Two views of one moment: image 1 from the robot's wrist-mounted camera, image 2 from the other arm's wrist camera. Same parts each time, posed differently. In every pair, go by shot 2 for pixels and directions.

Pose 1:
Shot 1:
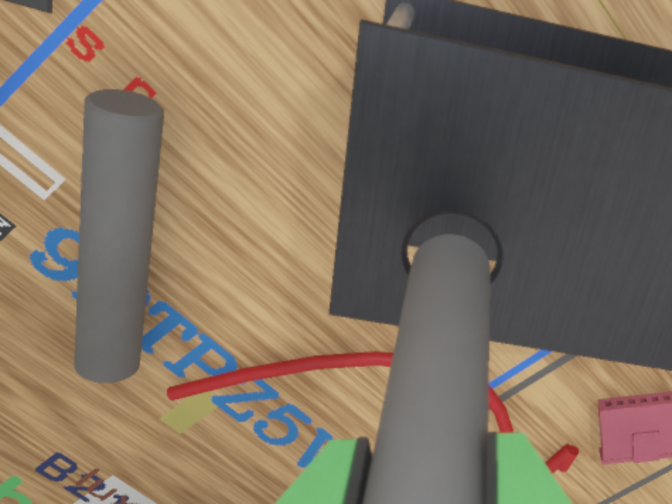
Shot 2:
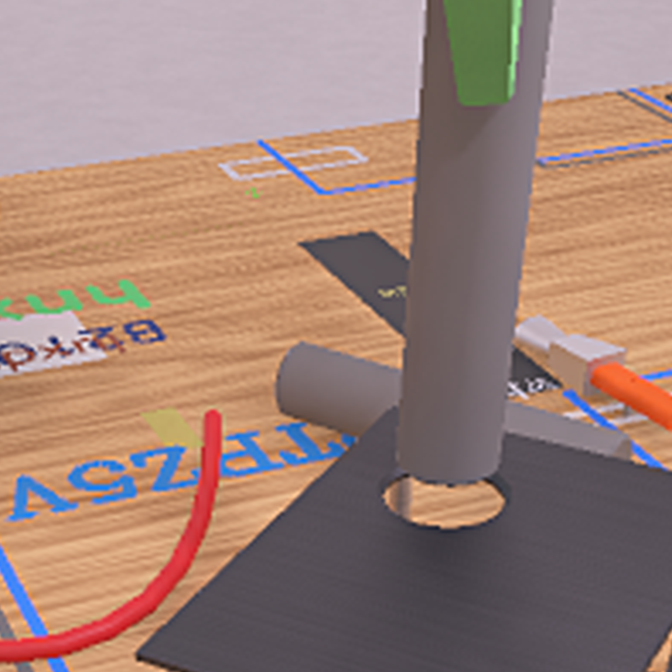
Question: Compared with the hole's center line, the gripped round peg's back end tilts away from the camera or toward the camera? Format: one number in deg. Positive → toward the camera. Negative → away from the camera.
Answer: 0
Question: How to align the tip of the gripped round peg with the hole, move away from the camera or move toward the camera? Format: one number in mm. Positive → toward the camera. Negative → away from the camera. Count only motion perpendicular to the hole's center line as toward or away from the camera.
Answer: 0
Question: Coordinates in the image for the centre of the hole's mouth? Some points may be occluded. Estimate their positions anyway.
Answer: (444, 492)

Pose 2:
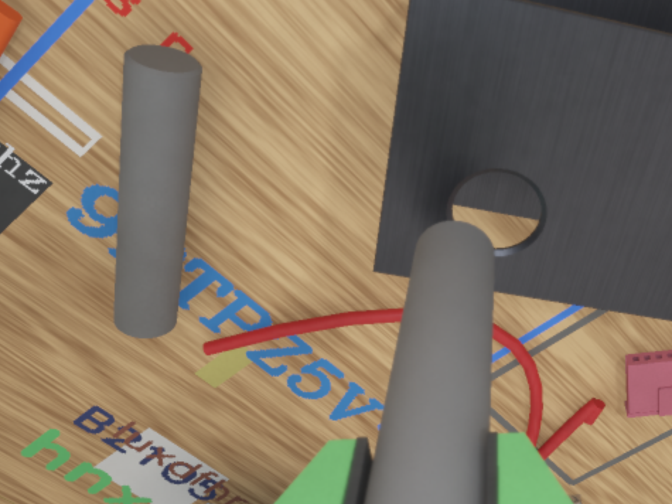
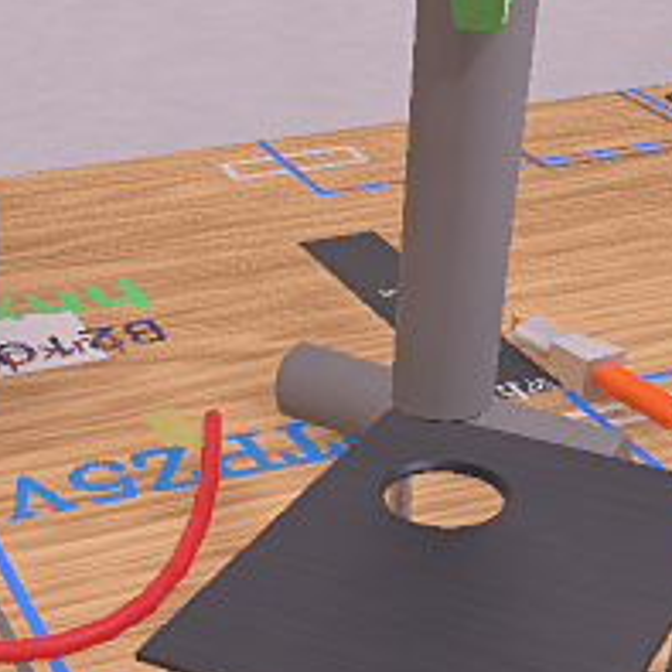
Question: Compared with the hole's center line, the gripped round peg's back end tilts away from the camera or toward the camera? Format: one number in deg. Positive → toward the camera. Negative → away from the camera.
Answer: -1
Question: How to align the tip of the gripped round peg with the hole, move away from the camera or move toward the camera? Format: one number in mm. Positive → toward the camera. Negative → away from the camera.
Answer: 10
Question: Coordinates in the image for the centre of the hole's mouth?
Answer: (444, 492)

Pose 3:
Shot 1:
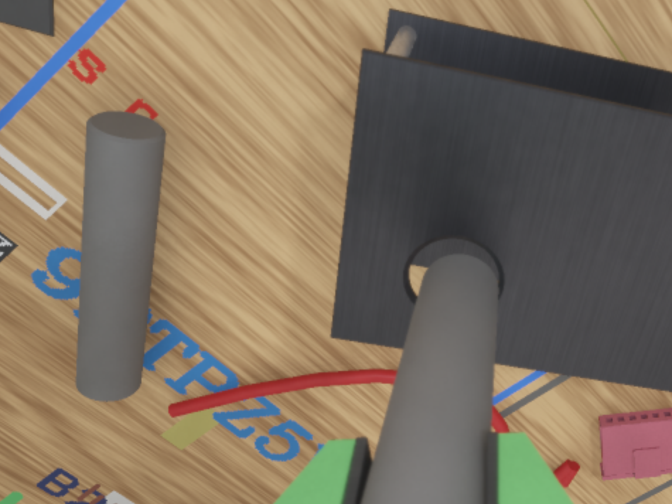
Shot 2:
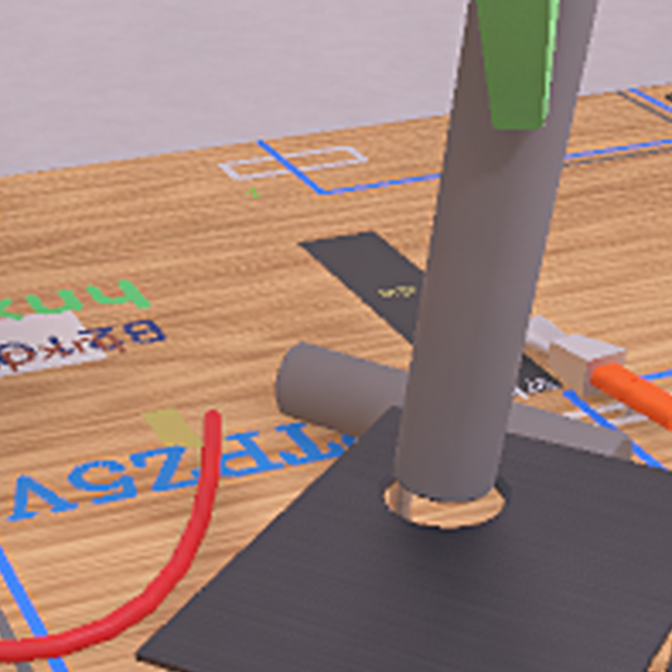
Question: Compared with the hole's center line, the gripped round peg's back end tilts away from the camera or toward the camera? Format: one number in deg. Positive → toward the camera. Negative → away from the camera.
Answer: -1
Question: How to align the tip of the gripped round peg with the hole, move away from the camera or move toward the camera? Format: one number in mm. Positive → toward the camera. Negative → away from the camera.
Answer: -2
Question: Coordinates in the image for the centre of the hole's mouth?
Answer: (444, 492)
